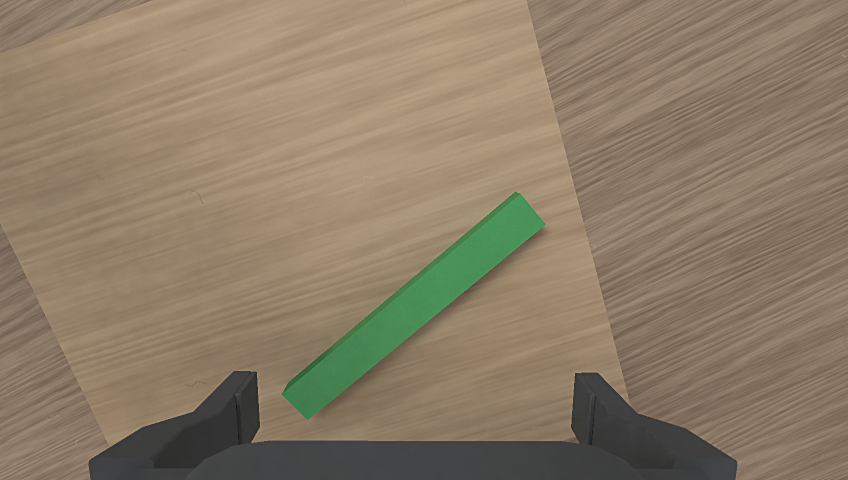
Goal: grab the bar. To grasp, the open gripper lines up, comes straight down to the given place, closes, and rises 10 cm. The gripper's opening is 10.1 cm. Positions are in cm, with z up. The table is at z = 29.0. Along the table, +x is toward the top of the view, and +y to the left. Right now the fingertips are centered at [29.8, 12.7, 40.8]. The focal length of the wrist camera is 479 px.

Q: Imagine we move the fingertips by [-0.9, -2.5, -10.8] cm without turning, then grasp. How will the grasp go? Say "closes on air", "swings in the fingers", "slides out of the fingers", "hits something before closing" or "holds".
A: hits something before closing

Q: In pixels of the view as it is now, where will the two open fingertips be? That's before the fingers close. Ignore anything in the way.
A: [371, 312] and [555, 313]

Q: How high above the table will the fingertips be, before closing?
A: 0.9 cm
